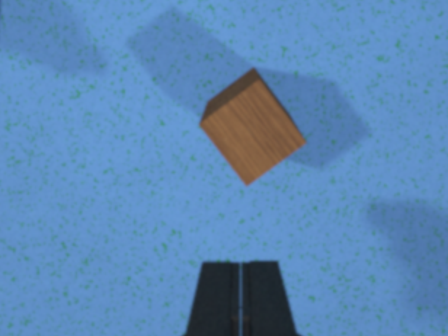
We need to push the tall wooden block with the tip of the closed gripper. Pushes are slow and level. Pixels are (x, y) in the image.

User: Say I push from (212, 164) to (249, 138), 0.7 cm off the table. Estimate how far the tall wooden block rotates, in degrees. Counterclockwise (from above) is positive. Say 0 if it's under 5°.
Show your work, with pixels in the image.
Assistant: In the image, it goes mostly right.
The center of mass is at (250, 119). Projected to the push's height, it's at (249, 110).
The push's line passes below the center of mass.
Pushing right, below the center of mass, turns it counterclockwise.
Answer: 41
